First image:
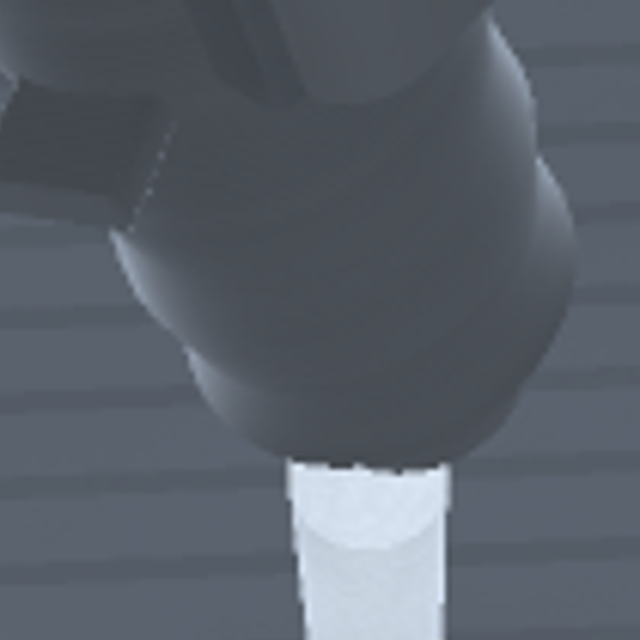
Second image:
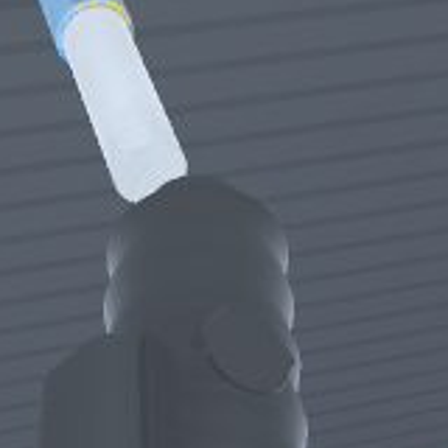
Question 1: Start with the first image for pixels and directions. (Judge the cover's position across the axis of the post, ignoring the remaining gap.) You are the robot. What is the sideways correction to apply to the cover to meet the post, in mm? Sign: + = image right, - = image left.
-3.5 mm

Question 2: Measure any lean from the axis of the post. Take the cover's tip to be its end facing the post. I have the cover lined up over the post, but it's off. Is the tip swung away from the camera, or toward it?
Toward the camera.

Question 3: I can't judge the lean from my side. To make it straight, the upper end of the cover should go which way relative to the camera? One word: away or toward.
toward

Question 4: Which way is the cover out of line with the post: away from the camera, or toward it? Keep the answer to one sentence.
It is out of line away from the camera.

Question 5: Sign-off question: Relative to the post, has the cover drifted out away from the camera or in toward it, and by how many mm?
Out away from the camera, 1.1 mm

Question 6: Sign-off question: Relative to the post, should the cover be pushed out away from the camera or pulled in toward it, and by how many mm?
In toward the camera, 1.1 mm

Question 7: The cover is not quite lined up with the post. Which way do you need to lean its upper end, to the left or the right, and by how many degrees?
To the right, 15.8°
